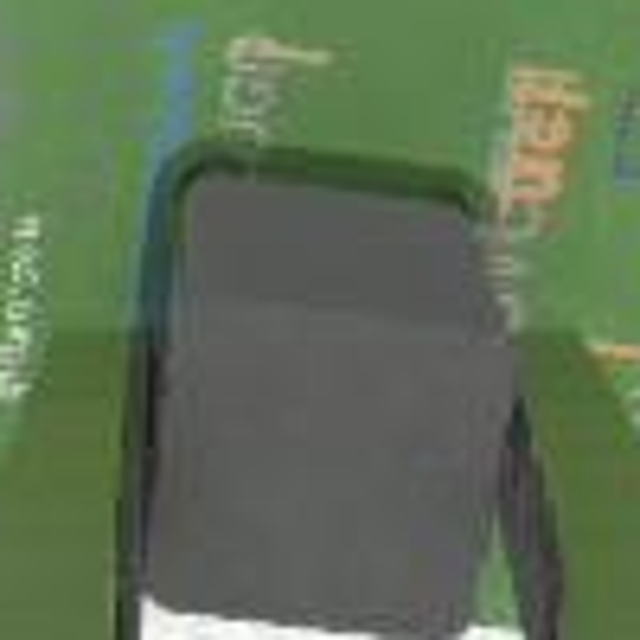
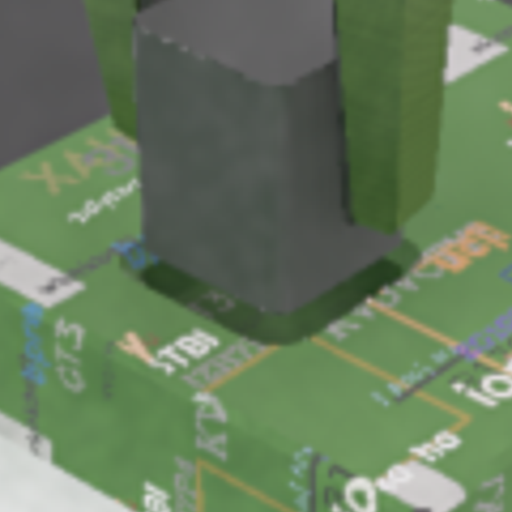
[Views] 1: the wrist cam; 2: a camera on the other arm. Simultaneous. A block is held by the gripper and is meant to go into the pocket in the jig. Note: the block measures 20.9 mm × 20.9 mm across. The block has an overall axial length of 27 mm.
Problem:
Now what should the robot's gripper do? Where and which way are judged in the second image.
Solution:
It's lined up and straight, so guide it straight in.
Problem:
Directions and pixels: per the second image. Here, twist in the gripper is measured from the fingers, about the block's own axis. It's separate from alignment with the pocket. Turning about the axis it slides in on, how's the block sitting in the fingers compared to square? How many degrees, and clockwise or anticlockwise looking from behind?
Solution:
8 degrees clockwise
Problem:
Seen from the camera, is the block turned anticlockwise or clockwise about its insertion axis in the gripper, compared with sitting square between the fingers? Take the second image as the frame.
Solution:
Clockwise
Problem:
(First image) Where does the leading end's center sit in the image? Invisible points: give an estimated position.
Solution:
(312, 326)
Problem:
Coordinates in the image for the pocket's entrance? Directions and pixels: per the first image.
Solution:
(310, 320)
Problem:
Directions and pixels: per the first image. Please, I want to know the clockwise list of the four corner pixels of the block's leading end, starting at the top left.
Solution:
(187, 169), (480, 207), (432, 478), (149, 441)
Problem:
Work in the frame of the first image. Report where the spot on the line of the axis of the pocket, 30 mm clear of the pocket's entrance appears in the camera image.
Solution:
(329, 488)
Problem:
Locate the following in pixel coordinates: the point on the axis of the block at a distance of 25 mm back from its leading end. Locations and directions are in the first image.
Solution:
(325, 464)
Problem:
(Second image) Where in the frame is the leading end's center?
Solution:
(273, 242)
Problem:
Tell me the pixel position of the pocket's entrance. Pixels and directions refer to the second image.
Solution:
(272, 259)
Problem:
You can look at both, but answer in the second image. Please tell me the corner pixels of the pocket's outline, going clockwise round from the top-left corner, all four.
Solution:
(126, 262), (265, 184), (414, 255), (278, 341)
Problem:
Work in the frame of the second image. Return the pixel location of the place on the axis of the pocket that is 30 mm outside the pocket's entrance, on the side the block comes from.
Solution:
(270, 8)
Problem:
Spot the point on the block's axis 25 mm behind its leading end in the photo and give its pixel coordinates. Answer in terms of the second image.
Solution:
(271, 34)
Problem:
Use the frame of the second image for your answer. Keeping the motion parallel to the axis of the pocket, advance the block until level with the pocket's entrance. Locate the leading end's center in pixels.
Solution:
(273, 258)
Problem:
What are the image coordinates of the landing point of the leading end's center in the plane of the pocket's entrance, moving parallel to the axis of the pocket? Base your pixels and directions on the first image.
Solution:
(311, 317)
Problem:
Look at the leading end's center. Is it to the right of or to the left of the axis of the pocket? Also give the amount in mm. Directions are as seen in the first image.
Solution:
0 mm
